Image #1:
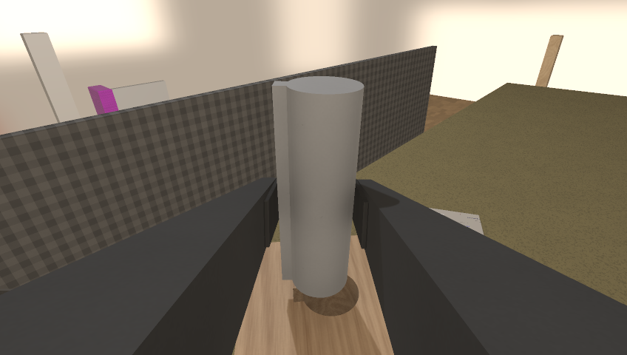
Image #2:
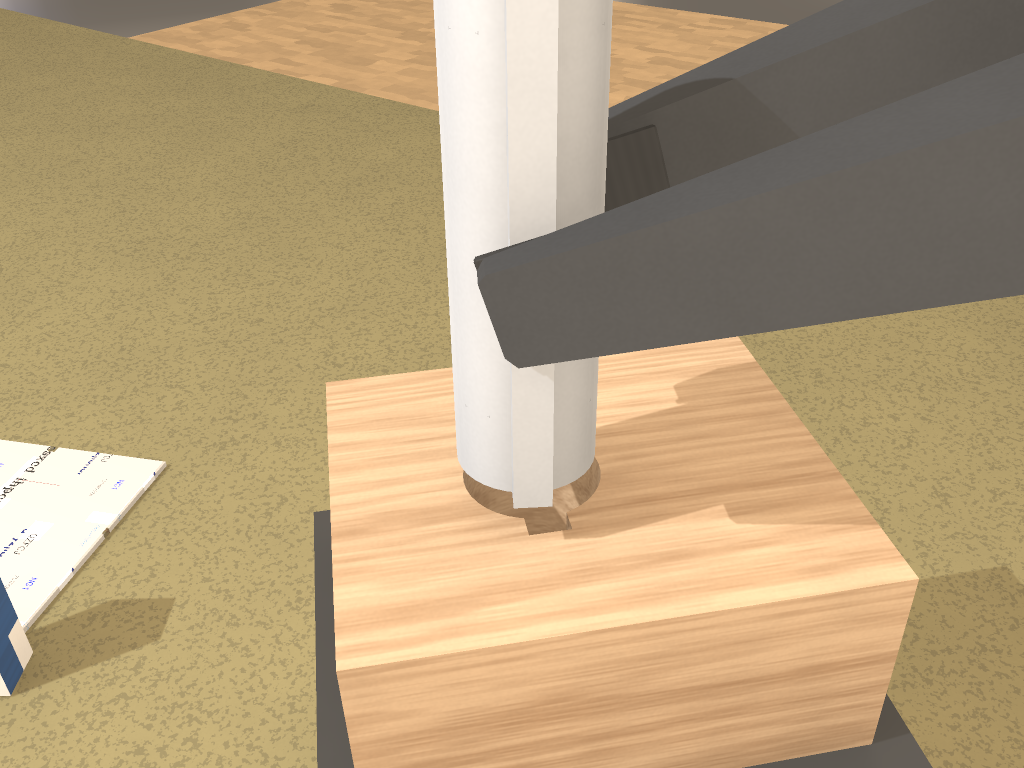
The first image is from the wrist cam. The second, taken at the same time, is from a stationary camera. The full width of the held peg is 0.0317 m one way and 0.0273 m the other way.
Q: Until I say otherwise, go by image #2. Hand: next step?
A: Turn the held peg 7° counterclockwise, as seen from its top. Shift the held peg 1.1 mm right and 5.5 mm to the far side. Then slide it straight in.
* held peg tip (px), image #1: (319, 274)
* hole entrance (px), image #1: (330, 291)
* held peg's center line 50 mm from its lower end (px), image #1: (321, 188)
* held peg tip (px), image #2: (525, 450)
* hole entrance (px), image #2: (531, 472)
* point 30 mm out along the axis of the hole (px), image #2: (529, 349)
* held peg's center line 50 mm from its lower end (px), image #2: (524, 211)
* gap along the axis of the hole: 10.0 mm
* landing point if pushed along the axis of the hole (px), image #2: (526, 489)
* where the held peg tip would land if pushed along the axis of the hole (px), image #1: (319, 289)

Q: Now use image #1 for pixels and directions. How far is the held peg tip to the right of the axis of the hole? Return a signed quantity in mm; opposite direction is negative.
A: -5.4

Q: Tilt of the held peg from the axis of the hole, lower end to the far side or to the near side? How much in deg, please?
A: far side, 1°

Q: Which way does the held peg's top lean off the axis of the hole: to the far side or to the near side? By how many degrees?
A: near side, 1°

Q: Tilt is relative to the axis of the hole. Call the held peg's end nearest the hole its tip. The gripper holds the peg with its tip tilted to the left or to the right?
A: The tip is tilted to the left.

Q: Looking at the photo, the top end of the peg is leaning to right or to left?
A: right
